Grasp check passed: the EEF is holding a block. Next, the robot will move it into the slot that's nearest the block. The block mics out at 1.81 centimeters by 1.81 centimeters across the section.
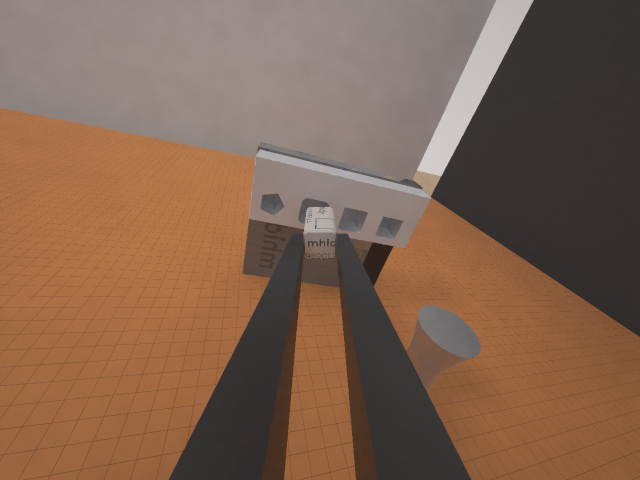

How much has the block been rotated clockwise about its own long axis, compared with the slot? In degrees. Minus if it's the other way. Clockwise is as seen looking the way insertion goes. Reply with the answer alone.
-14.7
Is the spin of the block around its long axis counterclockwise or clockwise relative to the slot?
counterclockwise
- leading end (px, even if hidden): (320, 218)
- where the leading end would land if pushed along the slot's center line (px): (318, 211)
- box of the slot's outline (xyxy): [297, 197, 330, 227]
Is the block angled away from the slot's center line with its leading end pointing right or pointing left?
right
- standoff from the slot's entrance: 12 mm
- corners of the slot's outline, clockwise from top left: (303, 197), (330, 203), (323, 227), (297, 222)
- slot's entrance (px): (313, 212)
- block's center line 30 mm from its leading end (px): (320, 240)
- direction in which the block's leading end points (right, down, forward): [0.00, -0.49, 0.87]
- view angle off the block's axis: 24.0 degrees
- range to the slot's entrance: 17.4 cm
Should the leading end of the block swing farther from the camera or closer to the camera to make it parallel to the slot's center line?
closer
